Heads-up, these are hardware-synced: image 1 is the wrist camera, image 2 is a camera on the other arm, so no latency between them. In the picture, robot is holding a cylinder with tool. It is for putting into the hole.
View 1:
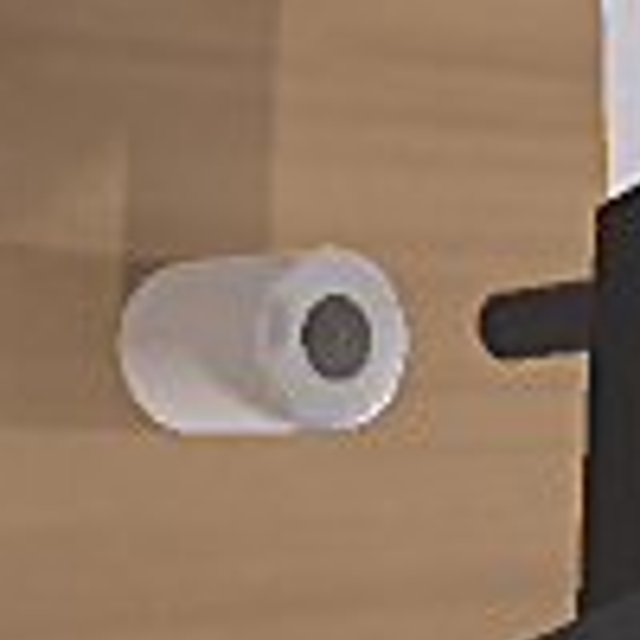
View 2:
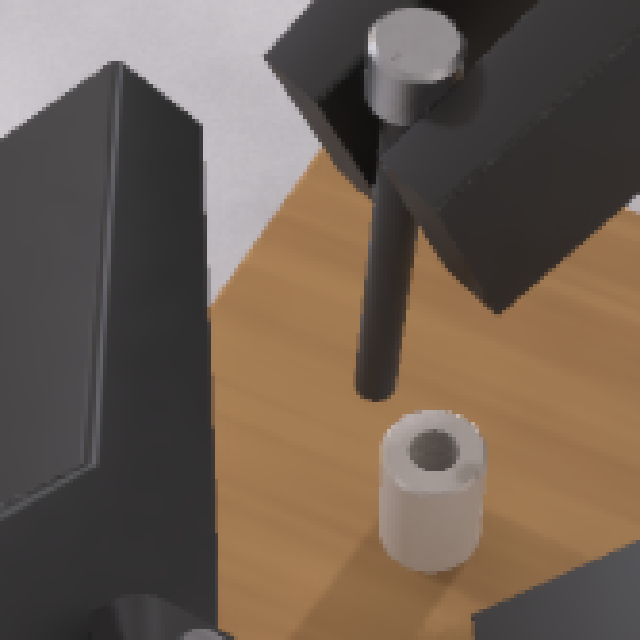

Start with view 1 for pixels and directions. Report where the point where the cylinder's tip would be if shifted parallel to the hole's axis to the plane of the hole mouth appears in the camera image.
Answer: (425, 332)
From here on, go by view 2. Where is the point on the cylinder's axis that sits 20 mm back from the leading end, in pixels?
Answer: (389, 266)
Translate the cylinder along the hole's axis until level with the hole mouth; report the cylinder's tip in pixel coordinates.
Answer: (374, 428)
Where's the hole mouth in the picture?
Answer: (434, 450)
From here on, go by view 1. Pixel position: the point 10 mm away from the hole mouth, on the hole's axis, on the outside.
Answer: (444, 330)
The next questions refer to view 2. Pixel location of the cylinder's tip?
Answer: (374, 387)
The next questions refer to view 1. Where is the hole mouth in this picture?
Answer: (337, 337)
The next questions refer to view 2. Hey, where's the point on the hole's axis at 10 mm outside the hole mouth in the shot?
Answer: (437, 391)
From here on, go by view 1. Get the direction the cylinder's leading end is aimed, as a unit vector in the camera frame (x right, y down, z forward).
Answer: [-0.69, 0.05, 0.73]
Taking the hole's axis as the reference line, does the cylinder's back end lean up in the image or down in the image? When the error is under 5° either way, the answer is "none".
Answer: none
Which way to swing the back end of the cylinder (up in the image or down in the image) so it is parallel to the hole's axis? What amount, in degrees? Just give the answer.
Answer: 2° down
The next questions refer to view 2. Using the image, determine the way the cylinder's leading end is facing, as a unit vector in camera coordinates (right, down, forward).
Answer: [-0.06, 0.45, 0.89]
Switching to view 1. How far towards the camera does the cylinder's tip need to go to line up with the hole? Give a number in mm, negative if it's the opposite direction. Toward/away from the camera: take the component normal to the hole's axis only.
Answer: 6.6
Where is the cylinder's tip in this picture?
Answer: (500, 327)
